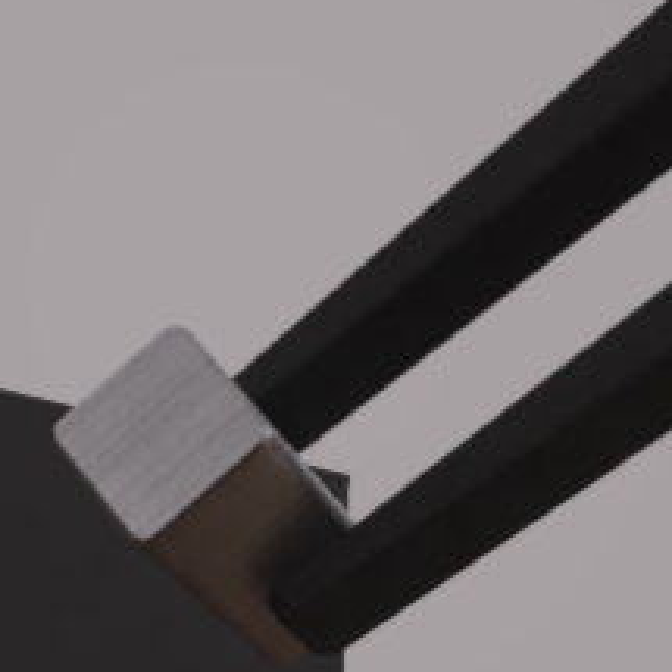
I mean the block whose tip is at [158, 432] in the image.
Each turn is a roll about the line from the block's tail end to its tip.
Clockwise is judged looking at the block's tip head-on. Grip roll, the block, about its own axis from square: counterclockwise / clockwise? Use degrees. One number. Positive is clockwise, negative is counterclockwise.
-4
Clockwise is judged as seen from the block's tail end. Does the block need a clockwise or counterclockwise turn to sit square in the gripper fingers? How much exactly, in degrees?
4 degrees counterclockwise
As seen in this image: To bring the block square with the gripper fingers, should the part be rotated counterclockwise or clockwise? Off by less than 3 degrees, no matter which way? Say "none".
clockwise
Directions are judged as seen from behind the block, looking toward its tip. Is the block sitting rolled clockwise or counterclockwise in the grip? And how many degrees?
4 degrees clockwise
